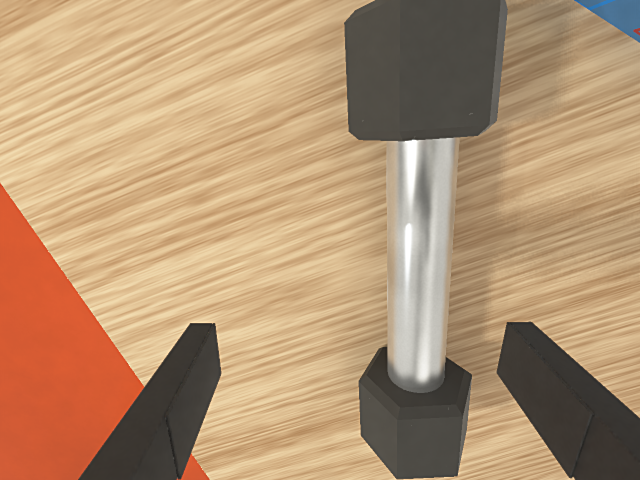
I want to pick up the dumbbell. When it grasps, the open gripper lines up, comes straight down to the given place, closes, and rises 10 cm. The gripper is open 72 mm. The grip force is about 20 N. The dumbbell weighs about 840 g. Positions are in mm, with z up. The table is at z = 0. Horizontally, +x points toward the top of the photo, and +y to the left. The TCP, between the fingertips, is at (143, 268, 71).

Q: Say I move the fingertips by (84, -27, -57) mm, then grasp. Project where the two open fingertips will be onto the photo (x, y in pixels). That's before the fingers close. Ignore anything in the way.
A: (323, 26) and (542, 25)

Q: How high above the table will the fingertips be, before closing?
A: 15 mm

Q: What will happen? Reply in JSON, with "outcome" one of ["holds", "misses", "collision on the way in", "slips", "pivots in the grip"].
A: {"outcome": "pivots in the grip"}

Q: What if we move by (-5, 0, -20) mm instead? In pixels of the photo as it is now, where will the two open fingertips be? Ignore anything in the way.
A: (239, 321) and (468, 320)

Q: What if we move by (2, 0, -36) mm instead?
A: (246, 277) and (451, 276)
